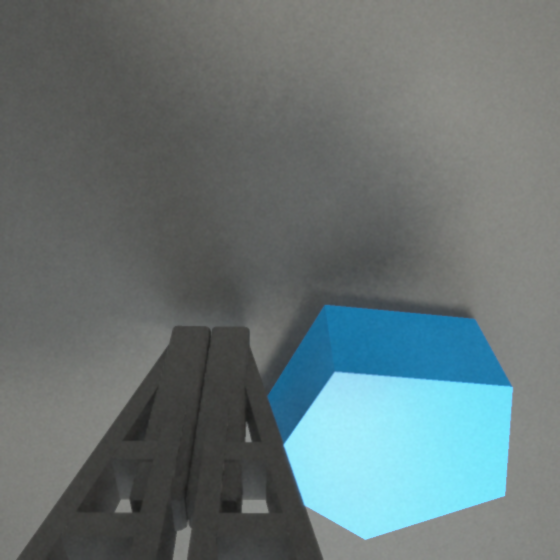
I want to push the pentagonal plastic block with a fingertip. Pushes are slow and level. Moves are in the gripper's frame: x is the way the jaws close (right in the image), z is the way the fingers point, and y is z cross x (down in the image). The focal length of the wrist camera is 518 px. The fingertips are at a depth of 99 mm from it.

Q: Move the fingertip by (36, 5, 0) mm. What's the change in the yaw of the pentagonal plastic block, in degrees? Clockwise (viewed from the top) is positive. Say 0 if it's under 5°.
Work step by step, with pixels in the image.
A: The push goes from (212, 340) to (394, 361).
In the image, it goes mostly right.
The center of mass is at (385, 422). Projected to the push's height, it's at (381, 407).
The push's line passes above the center of mass.
Pushing right, above the center of mass, turns it clockwise.
Answer: 39
